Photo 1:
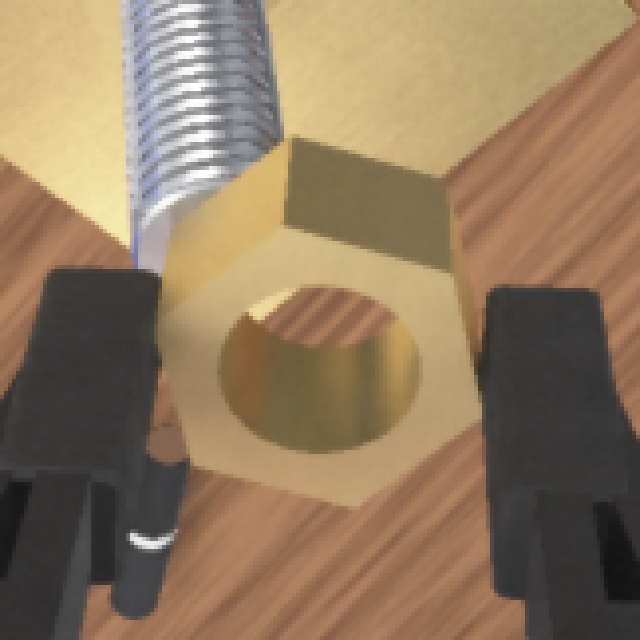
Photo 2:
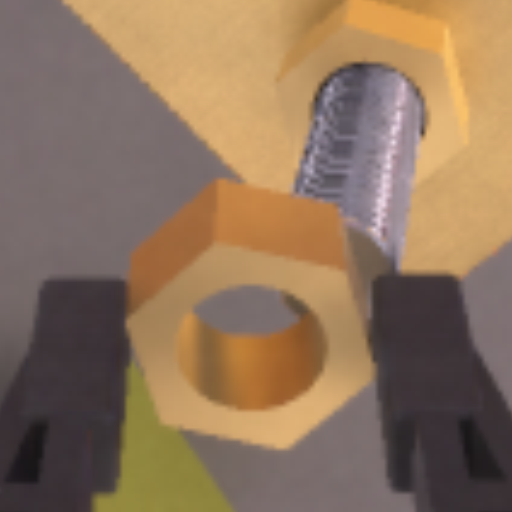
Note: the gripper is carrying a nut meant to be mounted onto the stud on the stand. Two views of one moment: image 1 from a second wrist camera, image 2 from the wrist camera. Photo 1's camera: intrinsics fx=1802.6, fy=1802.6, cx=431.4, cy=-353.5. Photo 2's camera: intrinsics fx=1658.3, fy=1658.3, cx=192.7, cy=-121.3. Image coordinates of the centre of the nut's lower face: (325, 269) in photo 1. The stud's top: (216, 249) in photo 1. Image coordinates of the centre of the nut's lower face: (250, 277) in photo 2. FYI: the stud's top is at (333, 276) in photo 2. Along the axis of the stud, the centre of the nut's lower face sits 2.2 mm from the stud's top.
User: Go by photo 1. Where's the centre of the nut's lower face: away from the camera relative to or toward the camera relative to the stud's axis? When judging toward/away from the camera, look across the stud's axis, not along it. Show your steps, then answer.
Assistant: Photo 1: leading end at (325, 269), stud at (216, 249)
Photo 2: leading end at (250, 277), stud at (333, 276)
Let g be the gap along the axis, d the offset away from photo 1's camera, and s the offset to the right in photo 1
s ≈ 7.2 mm
In photo 1 it looks 2.3 mm out along the axis: 0.68 g + 0.73 d - 0.03 s = 2.3
In photo 2 it looks 1.9 mm out along the axis: 0.5 g - 0.82 d + 0.28 s = 1.9
Solving: g = 2.1 mm, d = 1.4 mm
So: away

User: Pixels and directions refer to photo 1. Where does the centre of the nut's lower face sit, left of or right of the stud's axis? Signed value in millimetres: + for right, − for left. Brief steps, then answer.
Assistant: Leading end at (325, 269), stud at (216, 249)
Gap along the axis ≈ 2.2 mm
Pushed straight on, it lands at (321, 246)
Its miss has a component of 104.7 px right
Scale that way ≈ 14.51 px/mm
Offset = 104.7 / 14.51 = 7.2 mm
So: 7.2

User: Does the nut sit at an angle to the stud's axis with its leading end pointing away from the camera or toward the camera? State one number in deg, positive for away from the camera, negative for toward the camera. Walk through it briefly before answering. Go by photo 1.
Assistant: Leading end at (325, 269)
10 mm back along its center line: (320, 369)
If it were straight, that would be at (345, 381)
The difference has a component of 14.3 px toward the camera
At about 11.52 px/mm, that's 14.3 / 11.52 = 1.2 mm
Its tail end leans asin(1.2 / 10) = 7° that way, so its leading end points away from the camera
So: 7

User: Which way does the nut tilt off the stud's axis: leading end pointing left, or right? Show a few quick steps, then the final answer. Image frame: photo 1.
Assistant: Leading end at (325, 269)
10 mm back along its center line: (320, 369)
If it were straight, that would be at (345, 381)
The difference has a component of 23.7 px left
At about 15.77 px/mm, that's 23.7 / 15.77 = 1.5 mm
Its tail end leans asin(1.5 / 10) = 9° that way, so its leading end points right
So: right
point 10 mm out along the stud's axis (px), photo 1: (227, 359)
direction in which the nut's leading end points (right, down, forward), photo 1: [-0.02, -0.31, 0.95]
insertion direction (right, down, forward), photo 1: [-0.18, -0.41, 0.89]
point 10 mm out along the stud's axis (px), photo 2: (320, 334)
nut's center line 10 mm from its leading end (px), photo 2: (251, 347)
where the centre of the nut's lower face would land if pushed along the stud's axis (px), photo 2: (253, 266)
